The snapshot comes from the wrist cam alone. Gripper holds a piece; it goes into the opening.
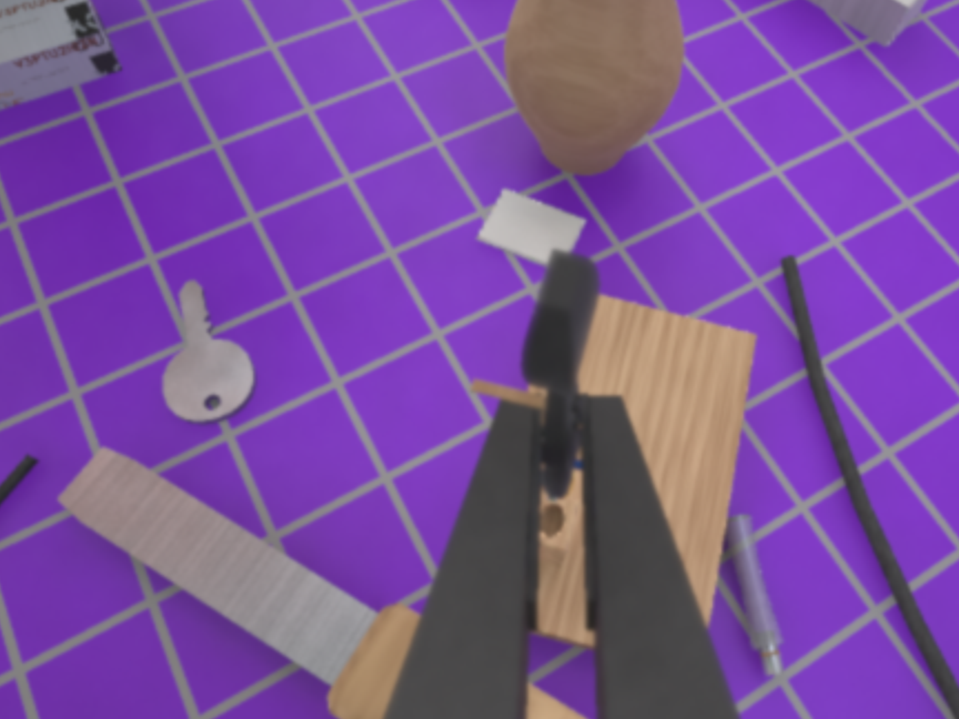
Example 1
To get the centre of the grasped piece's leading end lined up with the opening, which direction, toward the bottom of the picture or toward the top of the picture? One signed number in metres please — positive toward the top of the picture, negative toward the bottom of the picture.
0.0000
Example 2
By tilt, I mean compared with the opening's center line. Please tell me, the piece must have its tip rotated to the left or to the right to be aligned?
To the left.
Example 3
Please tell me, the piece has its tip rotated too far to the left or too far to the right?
Too far to the right.
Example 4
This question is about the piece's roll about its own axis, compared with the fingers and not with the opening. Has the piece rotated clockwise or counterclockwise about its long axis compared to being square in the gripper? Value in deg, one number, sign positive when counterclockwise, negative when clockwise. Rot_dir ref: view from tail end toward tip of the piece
-15
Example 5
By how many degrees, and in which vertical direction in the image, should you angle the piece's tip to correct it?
3° down
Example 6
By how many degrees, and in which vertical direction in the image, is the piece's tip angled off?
3° up
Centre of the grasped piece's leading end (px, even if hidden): (561, 484)
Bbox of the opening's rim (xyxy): [538, 503, 564, 536]
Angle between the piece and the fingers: 60°
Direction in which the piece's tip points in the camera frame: [0.00, 0.38, 0.93]
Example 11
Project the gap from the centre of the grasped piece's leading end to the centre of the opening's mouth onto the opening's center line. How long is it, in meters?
Hard to tell from nearly end-on: about 0.0210 to 0.0380 m. A side view would help.
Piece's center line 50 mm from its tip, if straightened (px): (592, 363)
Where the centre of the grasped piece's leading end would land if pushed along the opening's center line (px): (552, 519)
